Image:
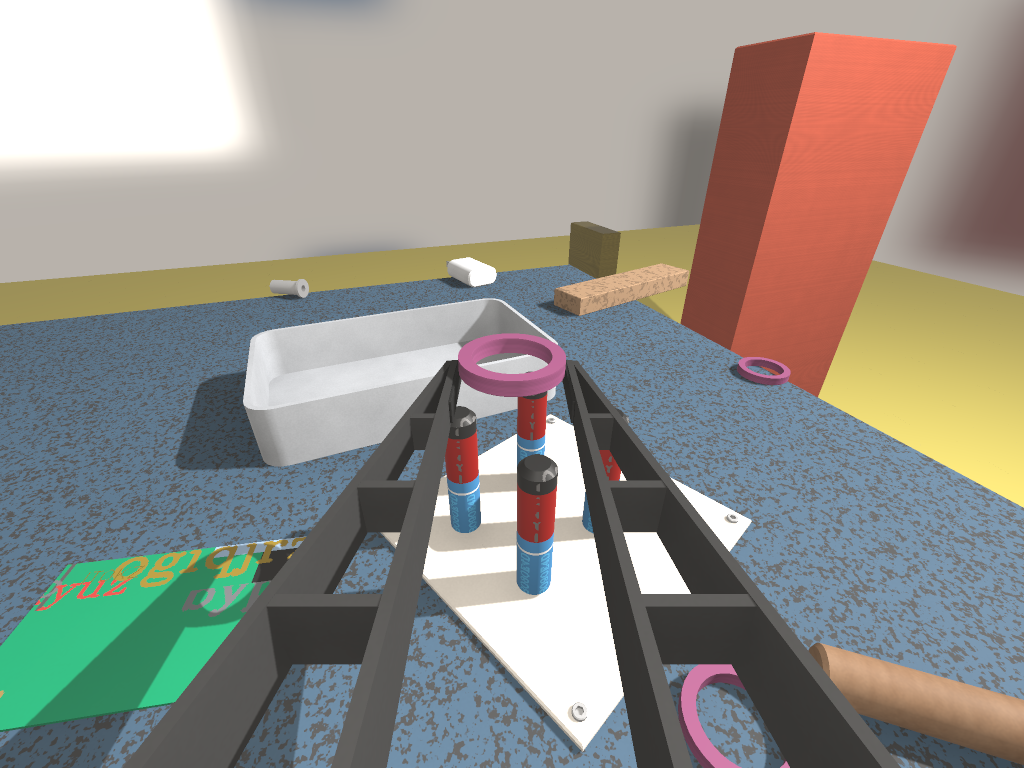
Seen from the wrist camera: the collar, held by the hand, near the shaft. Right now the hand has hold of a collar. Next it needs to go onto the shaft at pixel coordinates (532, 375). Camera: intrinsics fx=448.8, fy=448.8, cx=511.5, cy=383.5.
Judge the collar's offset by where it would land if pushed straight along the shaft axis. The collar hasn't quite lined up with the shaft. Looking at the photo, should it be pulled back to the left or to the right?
It should be pulled back to the right.
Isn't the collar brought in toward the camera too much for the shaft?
Yes
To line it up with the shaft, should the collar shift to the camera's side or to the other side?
the other side
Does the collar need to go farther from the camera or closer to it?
Farther from the camera, by 38 mm.
